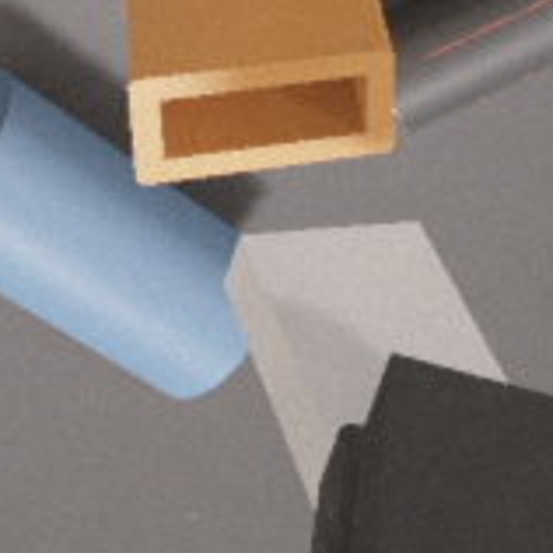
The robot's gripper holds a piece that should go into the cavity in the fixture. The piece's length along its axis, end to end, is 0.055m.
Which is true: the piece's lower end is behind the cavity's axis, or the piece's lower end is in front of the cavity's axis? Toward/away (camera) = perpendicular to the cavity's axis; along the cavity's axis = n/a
behind

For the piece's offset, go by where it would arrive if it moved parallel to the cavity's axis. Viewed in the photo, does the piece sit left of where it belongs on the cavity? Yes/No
No

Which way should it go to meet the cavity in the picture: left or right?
Left

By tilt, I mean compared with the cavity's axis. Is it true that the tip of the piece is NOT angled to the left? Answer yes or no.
no

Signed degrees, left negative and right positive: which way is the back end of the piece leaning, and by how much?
+12°

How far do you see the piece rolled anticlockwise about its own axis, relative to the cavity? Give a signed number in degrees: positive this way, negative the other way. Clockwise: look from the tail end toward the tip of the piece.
-18

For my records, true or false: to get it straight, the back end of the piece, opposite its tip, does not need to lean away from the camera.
True

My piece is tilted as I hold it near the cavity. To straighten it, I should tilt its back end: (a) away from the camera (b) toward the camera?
b
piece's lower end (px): (320,245)
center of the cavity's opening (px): (265,117)
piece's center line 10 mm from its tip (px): (362,333)
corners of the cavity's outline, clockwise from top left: (158,100), (366,74), (366,133), (163,160)
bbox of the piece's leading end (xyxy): [231, 222, 403, 268]
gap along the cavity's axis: 11 mm
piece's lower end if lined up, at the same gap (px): (279,202)
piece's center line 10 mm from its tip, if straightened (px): (336,335)
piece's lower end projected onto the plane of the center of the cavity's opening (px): (304,158)
